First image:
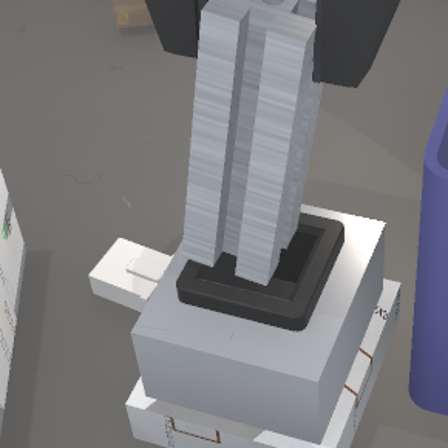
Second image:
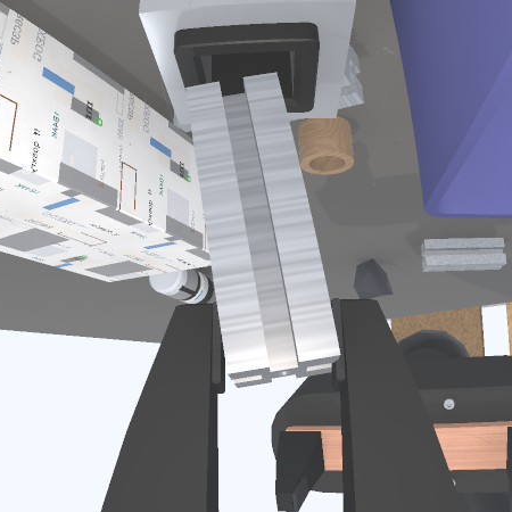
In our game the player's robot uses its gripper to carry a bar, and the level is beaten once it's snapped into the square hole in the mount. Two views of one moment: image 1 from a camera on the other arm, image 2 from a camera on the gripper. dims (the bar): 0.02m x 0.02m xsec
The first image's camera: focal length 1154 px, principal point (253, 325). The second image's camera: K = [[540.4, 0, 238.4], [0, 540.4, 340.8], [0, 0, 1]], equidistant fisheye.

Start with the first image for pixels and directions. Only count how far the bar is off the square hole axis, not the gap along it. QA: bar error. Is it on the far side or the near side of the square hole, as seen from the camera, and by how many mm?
Near side, 0.7 mm
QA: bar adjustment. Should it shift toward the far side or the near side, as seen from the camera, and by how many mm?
Far side, 0.7 mm
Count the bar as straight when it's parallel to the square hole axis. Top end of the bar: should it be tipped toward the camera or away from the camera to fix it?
toward
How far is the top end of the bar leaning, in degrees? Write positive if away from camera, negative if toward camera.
+2°
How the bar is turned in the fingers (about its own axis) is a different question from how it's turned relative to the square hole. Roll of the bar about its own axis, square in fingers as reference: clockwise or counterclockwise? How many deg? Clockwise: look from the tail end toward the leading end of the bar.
0°
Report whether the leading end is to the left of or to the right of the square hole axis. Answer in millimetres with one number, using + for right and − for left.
-4.4
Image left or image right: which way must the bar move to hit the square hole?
Image right
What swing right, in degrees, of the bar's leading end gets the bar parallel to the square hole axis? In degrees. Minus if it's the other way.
+10
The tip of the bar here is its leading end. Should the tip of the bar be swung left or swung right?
It should be swung right.
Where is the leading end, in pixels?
(240, 242)
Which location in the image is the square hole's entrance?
(261, 253)
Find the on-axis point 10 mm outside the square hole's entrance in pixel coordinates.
(258, 222)
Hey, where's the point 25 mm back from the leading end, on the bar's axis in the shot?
(251, 156)
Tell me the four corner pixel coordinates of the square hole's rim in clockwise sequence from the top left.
(235, 213), (318, 232), (288, 296), (202, 275)
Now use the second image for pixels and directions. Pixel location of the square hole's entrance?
(249, 82)
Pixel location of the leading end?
(235, 106)
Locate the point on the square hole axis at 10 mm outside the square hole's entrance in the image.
(251, 118)
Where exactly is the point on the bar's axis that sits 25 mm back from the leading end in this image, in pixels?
(252, 198)
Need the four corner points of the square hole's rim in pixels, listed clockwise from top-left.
(199, 59), (294, 54), (293, 102), (211, 106)
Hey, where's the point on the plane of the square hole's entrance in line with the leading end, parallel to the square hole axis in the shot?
(234, 88)
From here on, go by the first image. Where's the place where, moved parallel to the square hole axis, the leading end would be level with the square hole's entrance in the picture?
(242, 257)
